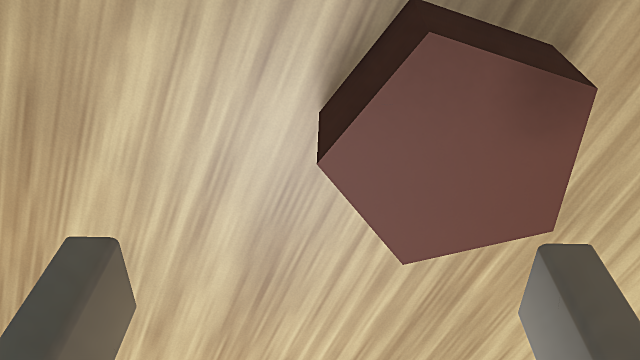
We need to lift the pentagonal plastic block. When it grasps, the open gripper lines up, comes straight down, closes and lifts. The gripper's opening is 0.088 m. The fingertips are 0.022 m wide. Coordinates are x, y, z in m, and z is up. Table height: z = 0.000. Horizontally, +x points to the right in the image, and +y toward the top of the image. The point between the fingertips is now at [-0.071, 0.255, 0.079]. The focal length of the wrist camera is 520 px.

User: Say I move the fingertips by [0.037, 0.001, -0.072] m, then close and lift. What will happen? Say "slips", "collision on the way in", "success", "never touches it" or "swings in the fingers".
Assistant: success

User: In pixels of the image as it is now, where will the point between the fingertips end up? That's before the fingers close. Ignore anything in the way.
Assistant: [440, 124]

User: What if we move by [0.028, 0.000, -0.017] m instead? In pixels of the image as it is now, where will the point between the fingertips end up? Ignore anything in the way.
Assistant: [438, 229]
